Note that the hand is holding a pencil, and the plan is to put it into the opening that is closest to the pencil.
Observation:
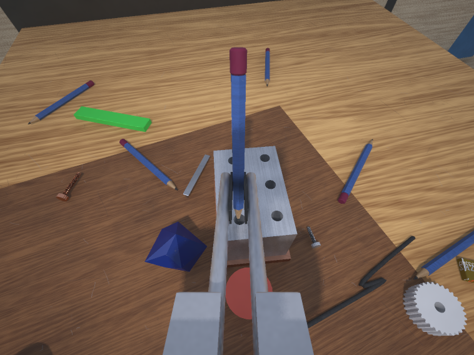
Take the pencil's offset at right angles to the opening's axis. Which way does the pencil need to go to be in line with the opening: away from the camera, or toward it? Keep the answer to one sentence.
It needs to go away from the camera.

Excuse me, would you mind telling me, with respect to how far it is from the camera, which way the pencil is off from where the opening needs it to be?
Too near the camera

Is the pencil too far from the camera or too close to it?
Too close to the camera, by 3.6 mm.

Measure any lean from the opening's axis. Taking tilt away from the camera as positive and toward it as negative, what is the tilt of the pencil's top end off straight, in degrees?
+20.2°
